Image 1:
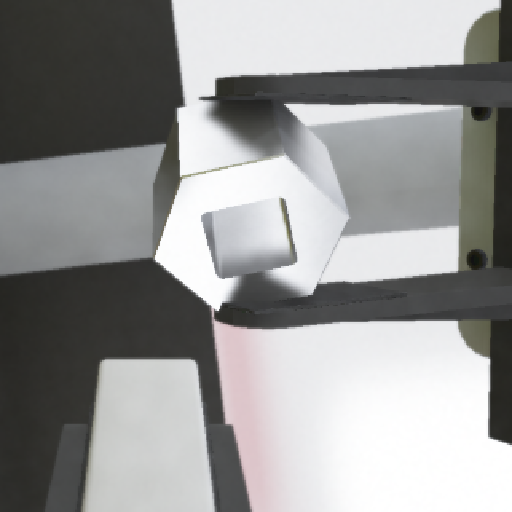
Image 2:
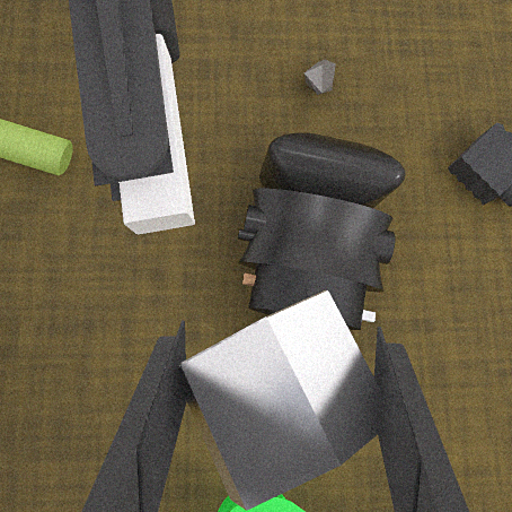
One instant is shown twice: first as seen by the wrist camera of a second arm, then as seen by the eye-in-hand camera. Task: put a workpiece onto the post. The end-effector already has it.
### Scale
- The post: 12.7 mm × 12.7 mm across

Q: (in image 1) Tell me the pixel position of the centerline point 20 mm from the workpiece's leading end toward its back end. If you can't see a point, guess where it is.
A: (239, 173)
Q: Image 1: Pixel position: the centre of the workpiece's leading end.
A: (249, 239)
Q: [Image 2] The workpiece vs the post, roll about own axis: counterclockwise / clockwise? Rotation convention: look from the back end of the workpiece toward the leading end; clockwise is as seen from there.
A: Clockwise
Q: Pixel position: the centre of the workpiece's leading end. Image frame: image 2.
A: (248, 331)
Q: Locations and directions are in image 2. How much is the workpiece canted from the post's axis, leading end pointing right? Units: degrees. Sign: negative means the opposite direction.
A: -17
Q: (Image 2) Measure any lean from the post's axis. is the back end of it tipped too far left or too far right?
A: right
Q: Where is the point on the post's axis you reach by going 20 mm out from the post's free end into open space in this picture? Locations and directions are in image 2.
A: (173, 322)
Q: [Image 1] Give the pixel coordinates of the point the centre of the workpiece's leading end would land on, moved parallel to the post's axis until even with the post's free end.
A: (271, 297)
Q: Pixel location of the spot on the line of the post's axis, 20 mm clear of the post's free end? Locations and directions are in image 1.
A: (148, 341)
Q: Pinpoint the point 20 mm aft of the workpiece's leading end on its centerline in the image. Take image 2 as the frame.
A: (303, 443)
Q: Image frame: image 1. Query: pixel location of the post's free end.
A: (148, 404)
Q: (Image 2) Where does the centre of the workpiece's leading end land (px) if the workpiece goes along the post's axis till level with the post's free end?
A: (226, 193)
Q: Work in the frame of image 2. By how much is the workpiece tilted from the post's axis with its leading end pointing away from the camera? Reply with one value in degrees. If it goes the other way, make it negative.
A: +2
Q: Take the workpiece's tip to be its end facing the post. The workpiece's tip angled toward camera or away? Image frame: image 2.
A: away
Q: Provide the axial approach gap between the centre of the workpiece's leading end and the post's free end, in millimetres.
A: 24.8 mm
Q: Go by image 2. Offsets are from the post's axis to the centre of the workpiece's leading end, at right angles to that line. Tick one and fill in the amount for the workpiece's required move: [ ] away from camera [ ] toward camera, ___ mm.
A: Away from camera, 17.2 mm
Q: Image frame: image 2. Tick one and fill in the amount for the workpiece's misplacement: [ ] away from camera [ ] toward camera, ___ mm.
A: Toward camera, 17.2 mm
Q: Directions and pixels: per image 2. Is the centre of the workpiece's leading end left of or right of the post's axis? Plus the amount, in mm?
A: Right, 13.2 mm
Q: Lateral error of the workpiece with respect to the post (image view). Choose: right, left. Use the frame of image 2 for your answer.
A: Right
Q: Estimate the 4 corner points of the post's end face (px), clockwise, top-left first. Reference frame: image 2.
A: (122, 223), (186, 212), (195, 224), (137, 234)
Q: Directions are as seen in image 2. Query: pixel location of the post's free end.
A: (161, 224)
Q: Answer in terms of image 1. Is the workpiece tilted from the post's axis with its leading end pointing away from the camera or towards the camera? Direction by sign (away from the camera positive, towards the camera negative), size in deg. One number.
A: +17
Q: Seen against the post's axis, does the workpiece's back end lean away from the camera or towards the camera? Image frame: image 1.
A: Towards
